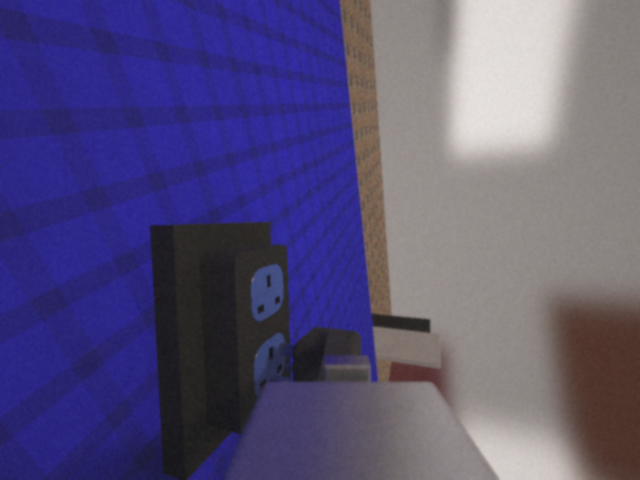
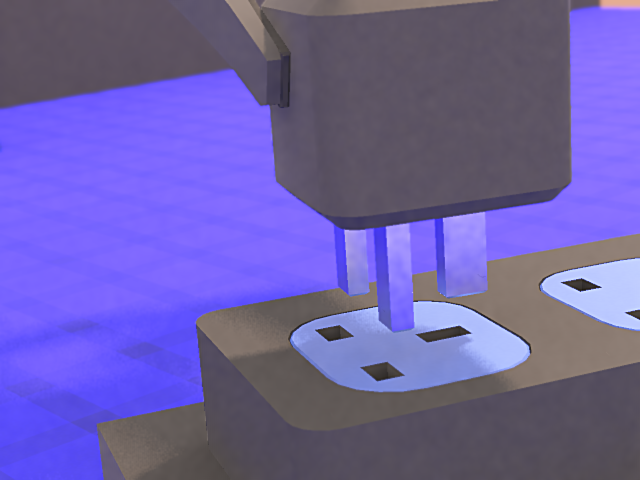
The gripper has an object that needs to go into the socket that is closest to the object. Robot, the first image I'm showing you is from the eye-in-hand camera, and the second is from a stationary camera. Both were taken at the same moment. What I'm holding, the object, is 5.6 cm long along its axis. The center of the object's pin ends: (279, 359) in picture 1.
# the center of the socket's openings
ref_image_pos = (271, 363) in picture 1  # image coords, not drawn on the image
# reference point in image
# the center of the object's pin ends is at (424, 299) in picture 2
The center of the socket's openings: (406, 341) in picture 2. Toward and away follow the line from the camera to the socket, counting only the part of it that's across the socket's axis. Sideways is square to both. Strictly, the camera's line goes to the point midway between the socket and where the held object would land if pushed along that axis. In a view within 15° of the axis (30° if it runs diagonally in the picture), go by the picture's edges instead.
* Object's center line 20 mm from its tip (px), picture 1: (305, 363)
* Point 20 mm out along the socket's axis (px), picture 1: (296, 367)
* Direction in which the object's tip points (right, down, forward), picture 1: [-0.94, 0.00, 0.34]
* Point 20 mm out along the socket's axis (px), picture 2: (400, 233)
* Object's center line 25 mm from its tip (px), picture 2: (417, 162)
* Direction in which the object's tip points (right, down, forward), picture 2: [0.07, 0.96, 0.27]
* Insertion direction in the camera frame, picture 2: [0.07, 0.96, 0.27]
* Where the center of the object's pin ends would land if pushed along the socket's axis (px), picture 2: (425, 337)
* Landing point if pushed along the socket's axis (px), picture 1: (271, 358)
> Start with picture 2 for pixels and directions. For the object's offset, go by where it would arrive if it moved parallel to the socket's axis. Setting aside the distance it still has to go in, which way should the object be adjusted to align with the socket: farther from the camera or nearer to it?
Nearer
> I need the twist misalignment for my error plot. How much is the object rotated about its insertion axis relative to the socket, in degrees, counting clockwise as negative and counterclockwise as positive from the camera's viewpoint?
-3.3°
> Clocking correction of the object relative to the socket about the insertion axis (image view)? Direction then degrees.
CCW 3.3 deg
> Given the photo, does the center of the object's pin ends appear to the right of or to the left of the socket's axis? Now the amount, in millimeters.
Right, 3.6 mm
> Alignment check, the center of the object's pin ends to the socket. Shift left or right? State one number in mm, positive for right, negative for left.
-3.6
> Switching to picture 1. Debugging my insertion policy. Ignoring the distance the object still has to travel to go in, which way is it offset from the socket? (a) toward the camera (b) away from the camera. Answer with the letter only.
a
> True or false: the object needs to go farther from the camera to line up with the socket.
True
